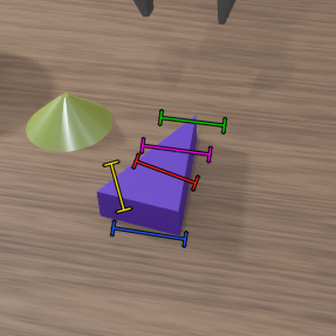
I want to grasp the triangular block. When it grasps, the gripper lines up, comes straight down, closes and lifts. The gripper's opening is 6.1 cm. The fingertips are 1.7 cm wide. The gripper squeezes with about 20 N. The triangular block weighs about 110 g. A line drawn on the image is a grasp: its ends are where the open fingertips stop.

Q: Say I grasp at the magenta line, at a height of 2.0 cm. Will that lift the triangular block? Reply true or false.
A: true
